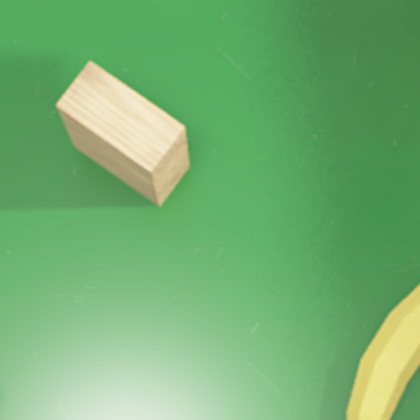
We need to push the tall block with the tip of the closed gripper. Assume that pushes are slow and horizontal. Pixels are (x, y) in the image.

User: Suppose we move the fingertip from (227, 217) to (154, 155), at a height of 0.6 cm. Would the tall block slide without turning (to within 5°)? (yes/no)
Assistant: no
